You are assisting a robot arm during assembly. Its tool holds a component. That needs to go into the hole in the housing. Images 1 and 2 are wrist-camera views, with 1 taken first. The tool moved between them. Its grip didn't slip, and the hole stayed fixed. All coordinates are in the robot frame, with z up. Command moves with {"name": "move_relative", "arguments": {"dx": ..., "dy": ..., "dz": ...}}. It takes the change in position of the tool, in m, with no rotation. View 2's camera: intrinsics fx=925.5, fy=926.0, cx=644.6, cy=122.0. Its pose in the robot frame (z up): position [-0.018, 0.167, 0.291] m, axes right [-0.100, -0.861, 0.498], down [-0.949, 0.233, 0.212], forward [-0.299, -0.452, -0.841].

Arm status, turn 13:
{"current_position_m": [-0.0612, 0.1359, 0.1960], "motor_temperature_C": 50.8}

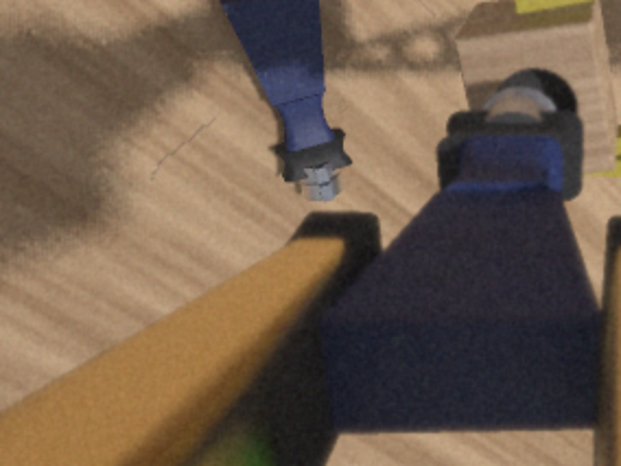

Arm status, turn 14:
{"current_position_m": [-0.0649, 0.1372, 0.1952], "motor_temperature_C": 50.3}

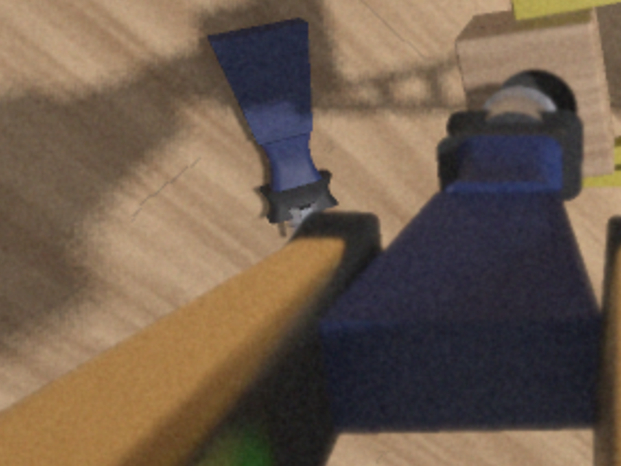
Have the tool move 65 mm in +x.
{"name": "move_relative", "arguments": {"dx": 0.0650, "dy": 0.0000, "dz": 0.0000}}
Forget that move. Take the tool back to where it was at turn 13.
{"name": "move_relative", "arguments": {"dx": 0.0037, "dy": -0.0013, "dz": 0.0008}}
